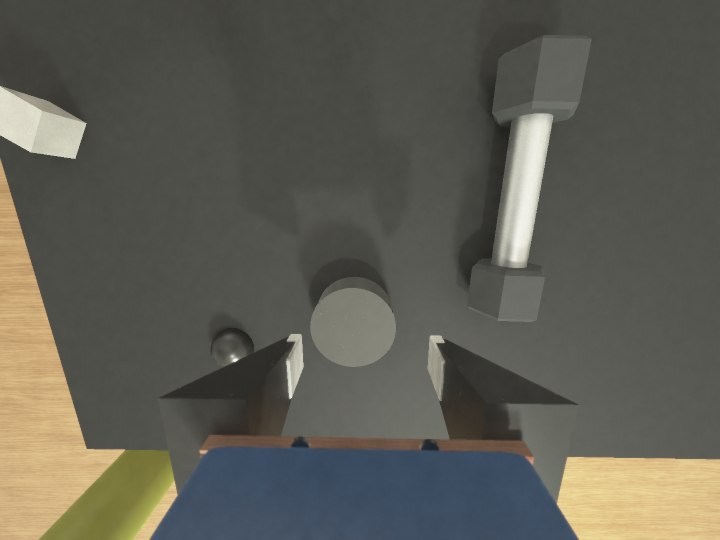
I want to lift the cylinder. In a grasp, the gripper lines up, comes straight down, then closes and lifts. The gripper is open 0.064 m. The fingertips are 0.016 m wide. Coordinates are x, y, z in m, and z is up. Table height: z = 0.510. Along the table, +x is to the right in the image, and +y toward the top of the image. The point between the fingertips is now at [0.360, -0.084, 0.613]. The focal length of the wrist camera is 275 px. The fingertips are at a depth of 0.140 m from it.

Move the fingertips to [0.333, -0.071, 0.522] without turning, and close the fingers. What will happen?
A finger hits the cylinder on the way in.
